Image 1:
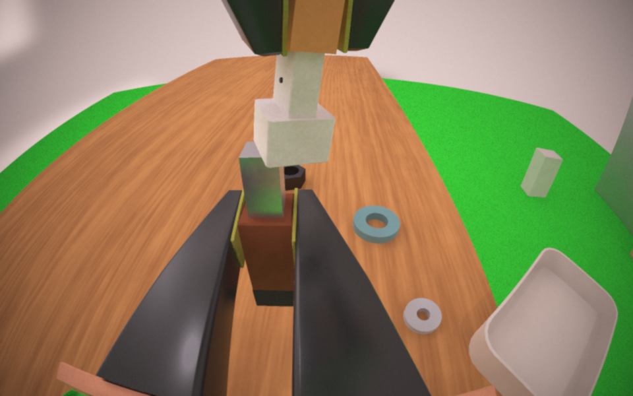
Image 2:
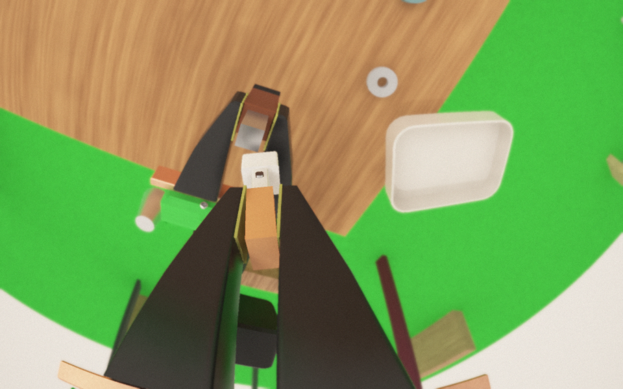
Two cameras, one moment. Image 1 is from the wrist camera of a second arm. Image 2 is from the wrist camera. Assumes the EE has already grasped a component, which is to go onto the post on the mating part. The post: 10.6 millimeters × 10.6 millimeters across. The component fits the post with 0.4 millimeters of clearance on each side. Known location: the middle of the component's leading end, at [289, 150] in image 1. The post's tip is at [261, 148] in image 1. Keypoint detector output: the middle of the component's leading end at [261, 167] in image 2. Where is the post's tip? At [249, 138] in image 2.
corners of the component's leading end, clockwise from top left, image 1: [252, 139], [306, 135], [329, 162], [266, 169]
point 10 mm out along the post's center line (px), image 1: [258, 114]
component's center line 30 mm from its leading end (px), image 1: [303, 20]
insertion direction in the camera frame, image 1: [-0.02, 0.82, 0.58]
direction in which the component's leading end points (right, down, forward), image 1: [-0.13, 0.79, 0.60]
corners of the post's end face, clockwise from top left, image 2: [240, 123], [265, 130], [257, 152], [234, 145]
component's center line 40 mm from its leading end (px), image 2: [263, 235]
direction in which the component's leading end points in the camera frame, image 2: [-0.17, -0.63, 0.75]
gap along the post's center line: 3.9 mm
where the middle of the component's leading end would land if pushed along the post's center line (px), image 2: [262, 162]
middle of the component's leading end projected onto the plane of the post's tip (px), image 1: [289, 164]
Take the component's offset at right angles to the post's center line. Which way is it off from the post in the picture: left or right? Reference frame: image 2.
Right
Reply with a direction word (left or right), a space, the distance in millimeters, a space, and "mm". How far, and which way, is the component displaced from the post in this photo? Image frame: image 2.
right 8.1 mm
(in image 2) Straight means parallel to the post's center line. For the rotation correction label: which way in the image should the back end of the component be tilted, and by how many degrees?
Left, 7°
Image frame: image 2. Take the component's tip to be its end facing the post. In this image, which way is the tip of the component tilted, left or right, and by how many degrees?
Left, 7 degrees
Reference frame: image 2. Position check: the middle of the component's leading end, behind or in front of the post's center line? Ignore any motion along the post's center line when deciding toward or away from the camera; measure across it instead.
behind
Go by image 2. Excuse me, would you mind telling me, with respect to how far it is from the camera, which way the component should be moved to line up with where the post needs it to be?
Nearer the camera
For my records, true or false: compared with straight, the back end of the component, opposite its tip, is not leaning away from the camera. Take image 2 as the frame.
False
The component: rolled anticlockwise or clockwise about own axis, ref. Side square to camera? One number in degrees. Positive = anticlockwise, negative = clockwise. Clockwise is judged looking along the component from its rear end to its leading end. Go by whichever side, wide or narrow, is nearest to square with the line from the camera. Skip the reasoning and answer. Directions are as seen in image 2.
5
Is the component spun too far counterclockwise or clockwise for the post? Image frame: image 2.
Counterclockwise
